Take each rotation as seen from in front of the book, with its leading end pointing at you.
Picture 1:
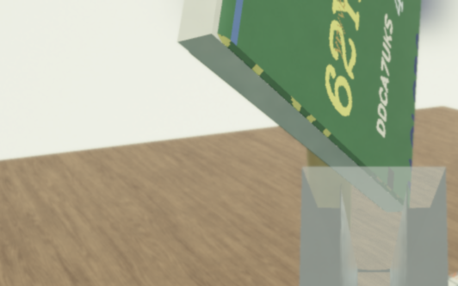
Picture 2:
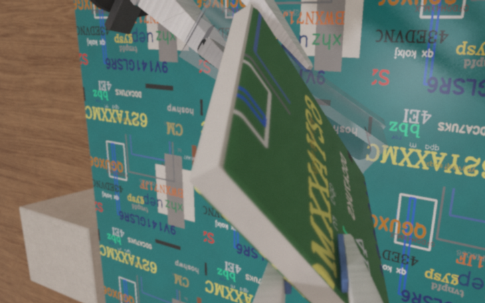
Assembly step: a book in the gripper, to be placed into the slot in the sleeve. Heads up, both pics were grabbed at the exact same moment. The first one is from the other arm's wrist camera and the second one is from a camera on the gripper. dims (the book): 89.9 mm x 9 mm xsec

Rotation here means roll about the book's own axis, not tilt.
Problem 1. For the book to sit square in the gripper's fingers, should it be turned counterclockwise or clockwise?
Counterclockwise

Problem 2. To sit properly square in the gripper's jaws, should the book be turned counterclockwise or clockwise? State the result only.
Counterclockwise
